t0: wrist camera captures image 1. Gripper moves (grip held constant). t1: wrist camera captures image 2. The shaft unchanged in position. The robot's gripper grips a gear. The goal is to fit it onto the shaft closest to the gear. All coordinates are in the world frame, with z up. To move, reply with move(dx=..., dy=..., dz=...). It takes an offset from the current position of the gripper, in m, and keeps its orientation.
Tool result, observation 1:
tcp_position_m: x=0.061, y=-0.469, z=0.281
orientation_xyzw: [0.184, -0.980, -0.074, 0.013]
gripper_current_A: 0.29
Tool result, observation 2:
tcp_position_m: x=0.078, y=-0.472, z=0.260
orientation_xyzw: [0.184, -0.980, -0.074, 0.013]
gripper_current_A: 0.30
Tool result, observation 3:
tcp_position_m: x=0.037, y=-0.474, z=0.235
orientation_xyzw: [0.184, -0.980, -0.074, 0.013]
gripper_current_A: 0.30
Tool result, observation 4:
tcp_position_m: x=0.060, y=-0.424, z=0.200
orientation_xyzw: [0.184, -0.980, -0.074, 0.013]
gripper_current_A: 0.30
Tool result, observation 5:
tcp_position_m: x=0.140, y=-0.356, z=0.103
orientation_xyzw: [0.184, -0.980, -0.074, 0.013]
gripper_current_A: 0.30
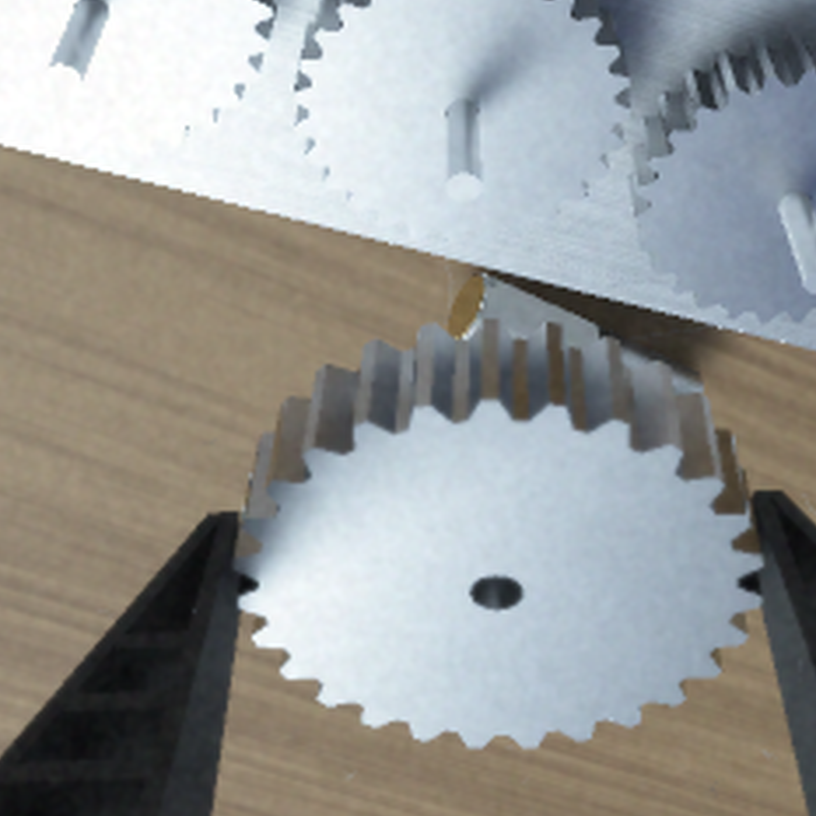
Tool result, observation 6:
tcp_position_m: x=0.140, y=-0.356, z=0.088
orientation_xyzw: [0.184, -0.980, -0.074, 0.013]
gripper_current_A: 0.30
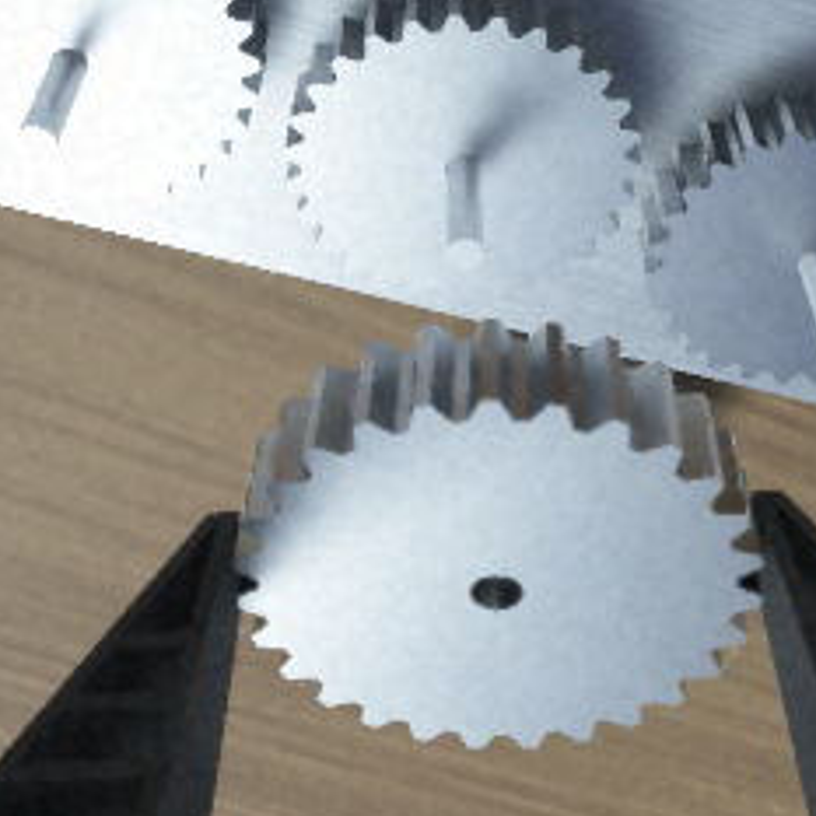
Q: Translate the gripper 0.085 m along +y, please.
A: move(dx=0.000, dy=0.085, dz=0.000)
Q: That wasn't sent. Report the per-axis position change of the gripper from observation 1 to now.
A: x=0.079, y=0.113, z=-0.193
